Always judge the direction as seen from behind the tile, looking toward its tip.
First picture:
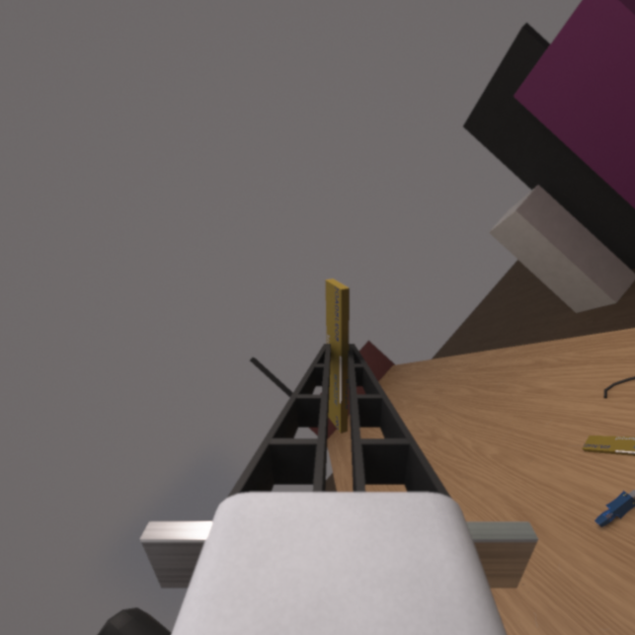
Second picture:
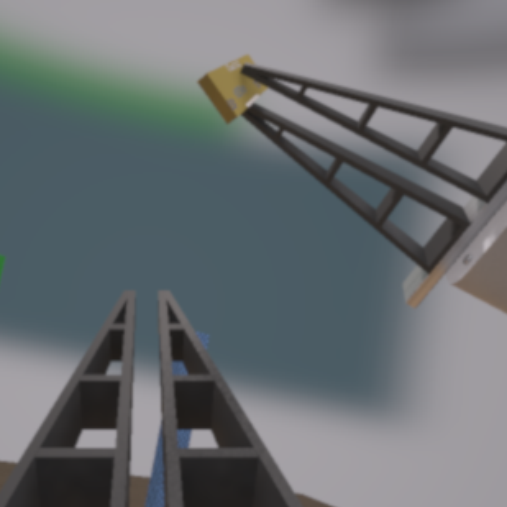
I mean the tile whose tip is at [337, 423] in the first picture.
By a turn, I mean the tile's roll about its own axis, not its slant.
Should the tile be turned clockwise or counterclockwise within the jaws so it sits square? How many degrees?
26 deg clockwise
